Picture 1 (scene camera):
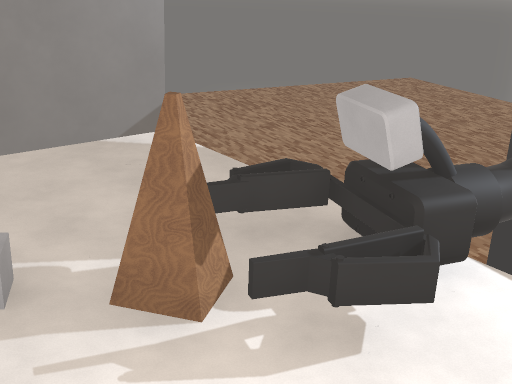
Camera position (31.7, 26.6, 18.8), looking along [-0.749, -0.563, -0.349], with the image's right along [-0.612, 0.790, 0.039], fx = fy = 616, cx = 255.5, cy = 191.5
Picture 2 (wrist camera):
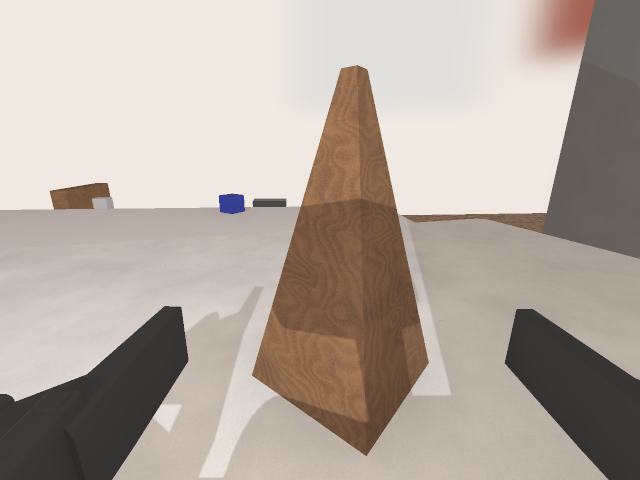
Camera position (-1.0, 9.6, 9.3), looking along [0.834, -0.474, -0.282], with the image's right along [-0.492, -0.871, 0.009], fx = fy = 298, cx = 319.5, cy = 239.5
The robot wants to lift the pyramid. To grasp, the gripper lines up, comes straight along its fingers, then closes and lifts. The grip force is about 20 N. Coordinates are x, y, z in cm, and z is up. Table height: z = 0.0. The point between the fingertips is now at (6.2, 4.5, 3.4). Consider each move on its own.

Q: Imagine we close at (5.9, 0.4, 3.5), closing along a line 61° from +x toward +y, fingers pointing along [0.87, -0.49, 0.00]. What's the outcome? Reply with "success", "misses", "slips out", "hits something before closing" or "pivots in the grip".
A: hits something before closing

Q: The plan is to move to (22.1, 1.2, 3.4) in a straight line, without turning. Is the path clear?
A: No.

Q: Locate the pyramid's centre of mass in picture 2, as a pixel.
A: (345, 301)

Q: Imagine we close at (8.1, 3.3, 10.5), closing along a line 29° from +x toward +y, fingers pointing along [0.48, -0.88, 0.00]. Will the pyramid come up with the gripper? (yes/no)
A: yes

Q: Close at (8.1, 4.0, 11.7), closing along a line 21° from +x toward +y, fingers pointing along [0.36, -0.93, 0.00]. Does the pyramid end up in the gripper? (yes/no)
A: no

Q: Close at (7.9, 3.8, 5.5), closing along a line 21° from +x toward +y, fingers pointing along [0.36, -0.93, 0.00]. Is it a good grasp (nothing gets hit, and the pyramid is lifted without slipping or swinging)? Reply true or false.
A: true
